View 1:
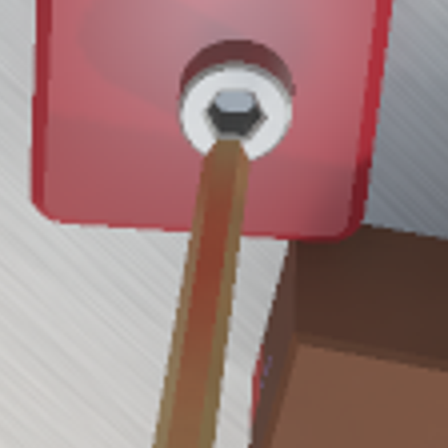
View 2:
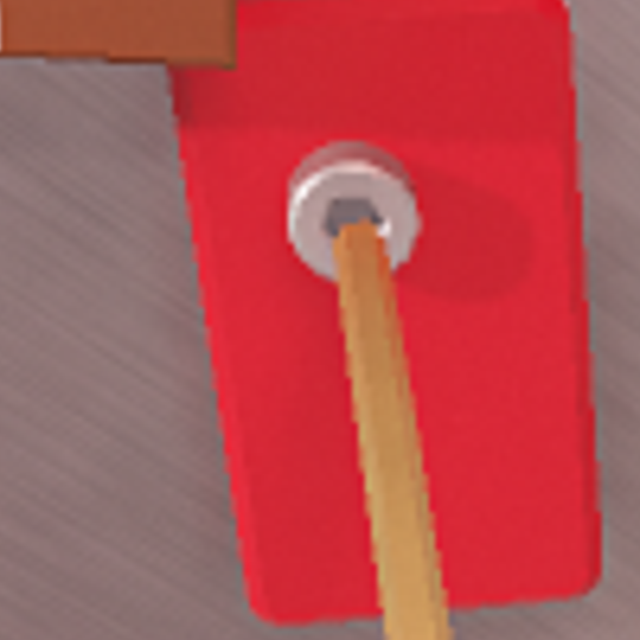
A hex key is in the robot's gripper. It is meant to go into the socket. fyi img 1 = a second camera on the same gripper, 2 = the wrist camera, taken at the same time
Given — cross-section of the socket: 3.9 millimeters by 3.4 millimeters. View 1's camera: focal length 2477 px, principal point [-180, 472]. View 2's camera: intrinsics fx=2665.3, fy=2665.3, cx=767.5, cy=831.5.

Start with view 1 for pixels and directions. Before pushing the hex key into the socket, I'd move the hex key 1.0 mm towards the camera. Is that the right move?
No. Tilt the hex key's back end 9° away from the camera, pivoting on its tip. Then make that move, and guide it straight in.
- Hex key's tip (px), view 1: [227, 158]
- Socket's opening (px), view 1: [234, 116]
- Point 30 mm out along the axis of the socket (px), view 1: [217, 341]
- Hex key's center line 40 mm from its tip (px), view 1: [190, 399]
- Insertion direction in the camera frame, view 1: [0.17, -0.58, 0.79]
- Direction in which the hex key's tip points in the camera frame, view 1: [0.20, -0.45, 0.87]
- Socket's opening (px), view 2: [354, 226]
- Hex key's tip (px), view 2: [358, 241]
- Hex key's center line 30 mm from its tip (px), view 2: [403, 539]
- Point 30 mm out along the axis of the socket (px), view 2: [374, 446]
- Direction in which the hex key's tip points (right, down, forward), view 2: [-0.19, -0.69, 0.70]
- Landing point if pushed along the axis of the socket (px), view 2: [356, 212]
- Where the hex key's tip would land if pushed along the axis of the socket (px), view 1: [229, 127]
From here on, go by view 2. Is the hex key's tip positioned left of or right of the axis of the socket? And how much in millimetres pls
Right, 0.2 mm
